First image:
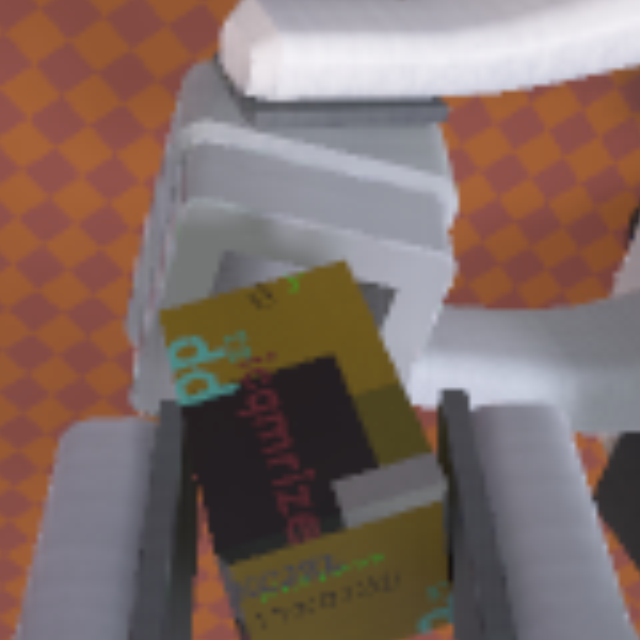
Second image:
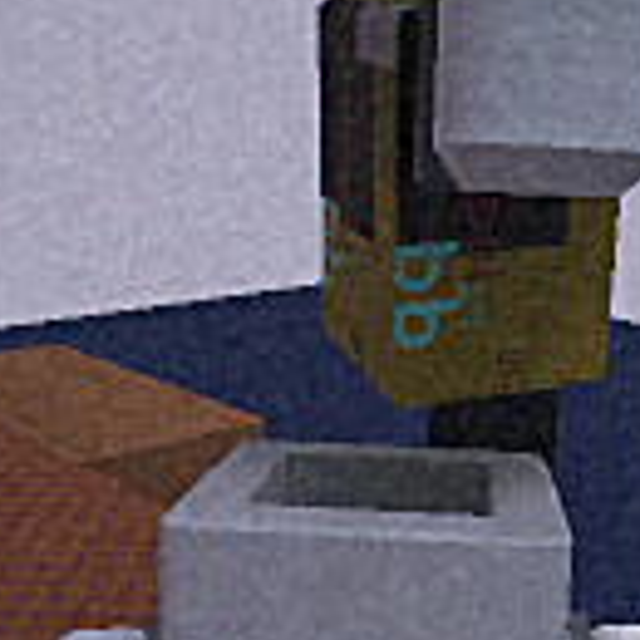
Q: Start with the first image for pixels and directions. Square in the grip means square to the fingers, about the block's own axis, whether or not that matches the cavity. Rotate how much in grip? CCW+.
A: -6°

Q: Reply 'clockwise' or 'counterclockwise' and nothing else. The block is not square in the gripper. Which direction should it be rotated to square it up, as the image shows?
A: clockwise

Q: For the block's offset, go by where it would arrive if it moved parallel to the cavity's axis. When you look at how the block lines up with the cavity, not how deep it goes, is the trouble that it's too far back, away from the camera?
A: No

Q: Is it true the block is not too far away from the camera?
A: Yes

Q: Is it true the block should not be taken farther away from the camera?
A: No

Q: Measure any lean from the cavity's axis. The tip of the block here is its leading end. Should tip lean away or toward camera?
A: away

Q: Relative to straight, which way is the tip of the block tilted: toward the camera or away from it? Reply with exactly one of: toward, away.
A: toward

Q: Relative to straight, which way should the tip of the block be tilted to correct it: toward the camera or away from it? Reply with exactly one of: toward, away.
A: away

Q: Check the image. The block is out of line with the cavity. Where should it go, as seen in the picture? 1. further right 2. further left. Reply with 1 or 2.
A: 1

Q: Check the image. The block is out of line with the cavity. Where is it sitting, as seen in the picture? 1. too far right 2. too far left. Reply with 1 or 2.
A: 2

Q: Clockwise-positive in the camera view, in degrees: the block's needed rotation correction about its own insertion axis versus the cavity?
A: 24°

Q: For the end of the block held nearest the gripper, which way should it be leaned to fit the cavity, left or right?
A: left

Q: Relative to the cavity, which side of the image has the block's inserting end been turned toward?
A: Left

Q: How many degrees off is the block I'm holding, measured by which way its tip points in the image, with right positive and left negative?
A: -14°
